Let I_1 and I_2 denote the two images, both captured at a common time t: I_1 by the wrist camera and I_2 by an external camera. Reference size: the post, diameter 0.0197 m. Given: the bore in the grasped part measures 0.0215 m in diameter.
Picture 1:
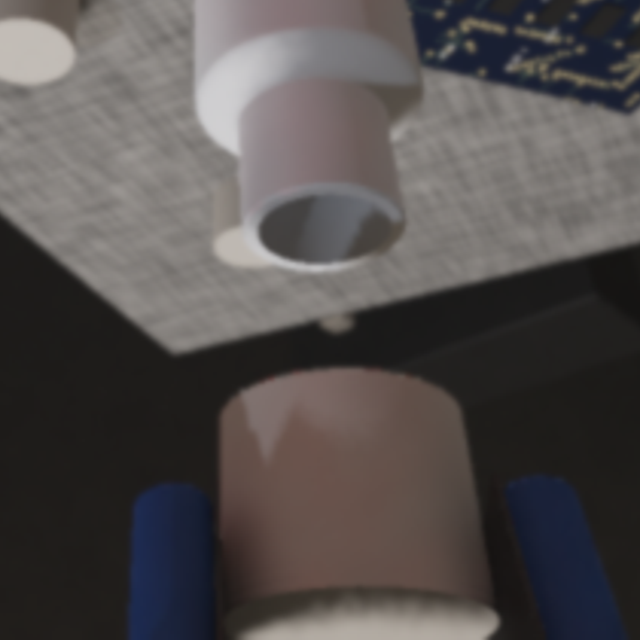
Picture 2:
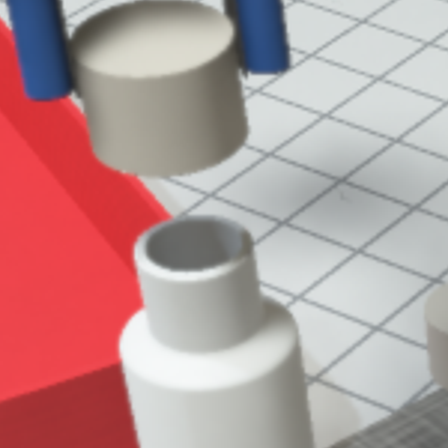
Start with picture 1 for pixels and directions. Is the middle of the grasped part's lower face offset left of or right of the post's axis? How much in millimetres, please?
1 mm left

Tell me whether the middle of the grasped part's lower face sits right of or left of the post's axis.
Left
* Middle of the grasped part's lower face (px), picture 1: (339, 419)
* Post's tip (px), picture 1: (324, 231)
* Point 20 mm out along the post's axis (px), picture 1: (343, 404)
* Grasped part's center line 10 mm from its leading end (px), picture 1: (349, 528)
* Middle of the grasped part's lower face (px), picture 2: (170, 136)
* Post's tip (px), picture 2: (193, 245)
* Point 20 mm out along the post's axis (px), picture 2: (175, 141)
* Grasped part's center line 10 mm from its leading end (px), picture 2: (160, 81)
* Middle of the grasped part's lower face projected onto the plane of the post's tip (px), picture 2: (190, 247)
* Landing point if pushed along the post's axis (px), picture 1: (318, 233)
